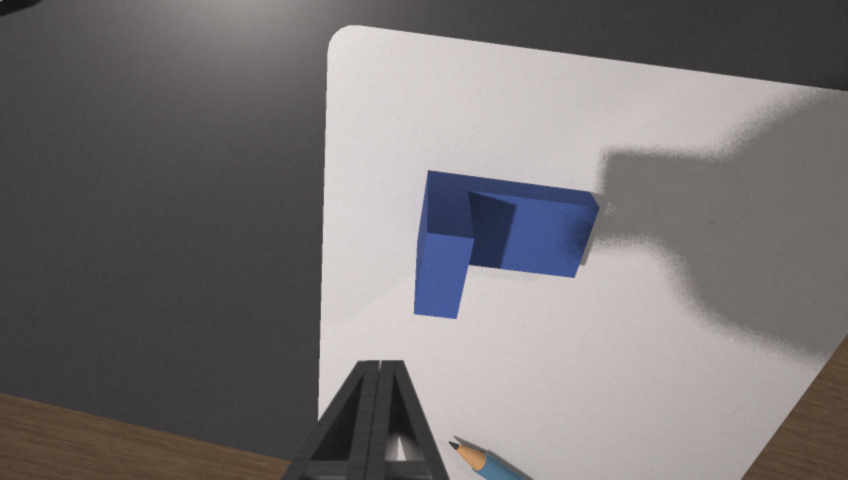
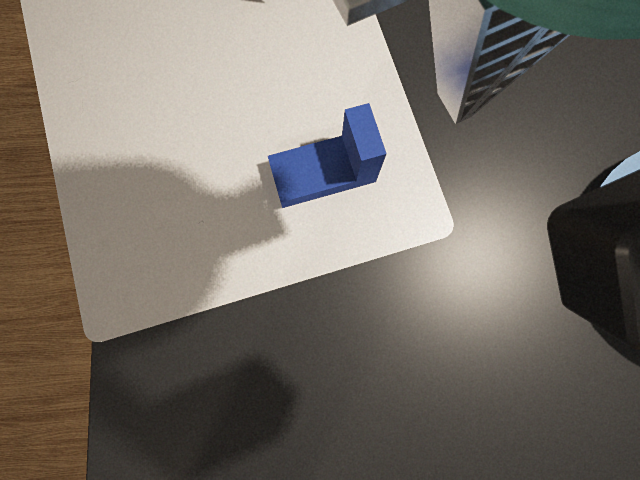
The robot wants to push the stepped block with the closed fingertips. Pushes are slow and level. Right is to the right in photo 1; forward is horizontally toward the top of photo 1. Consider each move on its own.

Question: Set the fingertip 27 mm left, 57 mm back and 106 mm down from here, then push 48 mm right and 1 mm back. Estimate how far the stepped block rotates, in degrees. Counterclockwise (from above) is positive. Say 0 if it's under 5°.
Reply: 17

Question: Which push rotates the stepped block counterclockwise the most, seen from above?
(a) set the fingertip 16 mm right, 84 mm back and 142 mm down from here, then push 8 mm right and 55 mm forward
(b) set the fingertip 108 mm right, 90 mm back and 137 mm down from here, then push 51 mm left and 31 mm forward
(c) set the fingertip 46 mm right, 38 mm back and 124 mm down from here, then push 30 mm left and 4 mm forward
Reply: (c)
